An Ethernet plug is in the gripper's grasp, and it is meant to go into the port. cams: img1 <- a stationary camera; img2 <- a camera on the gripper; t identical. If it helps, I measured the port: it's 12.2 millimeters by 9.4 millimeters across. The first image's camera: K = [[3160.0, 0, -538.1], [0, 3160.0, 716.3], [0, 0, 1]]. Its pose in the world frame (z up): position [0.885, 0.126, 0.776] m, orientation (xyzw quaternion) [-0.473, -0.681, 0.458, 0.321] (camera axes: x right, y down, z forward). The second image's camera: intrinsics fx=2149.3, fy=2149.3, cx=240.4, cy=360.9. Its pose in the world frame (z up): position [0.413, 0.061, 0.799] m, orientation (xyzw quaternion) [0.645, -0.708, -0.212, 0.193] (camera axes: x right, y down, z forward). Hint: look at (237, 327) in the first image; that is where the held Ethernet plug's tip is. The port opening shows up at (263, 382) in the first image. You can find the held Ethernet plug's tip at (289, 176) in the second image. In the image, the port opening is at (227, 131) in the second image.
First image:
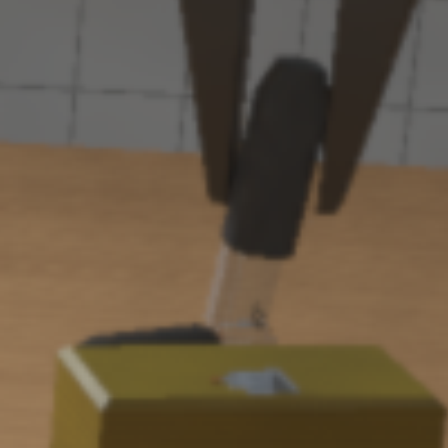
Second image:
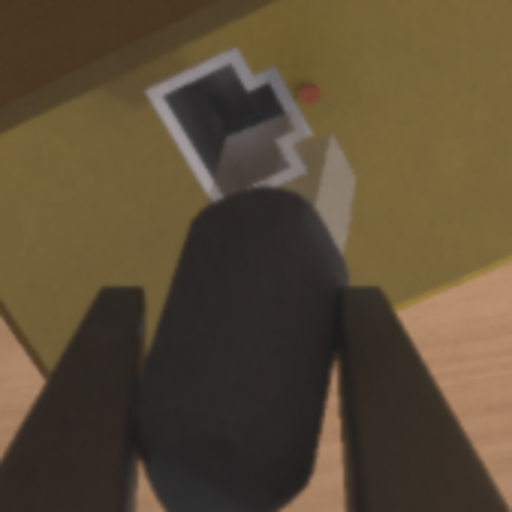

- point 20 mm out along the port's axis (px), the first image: (275, 272)
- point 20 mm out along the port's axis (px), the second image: (226, 239)
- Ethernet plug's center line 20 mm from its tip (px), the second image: (260, 288)
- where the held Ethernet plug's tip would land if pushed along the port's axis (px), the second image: (287, 127)
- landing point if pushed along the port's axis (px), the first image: (232, 378)
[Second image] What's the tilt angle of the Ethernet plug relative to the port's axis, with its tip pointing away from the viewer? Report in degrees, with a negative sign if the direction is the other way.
+1
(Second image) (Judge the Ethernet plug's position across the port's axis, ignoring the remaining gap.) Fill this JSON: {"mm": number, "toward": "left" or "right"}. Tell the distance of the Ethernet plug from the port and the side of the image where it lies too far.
{"mm": 5.6, "toward": "right"}
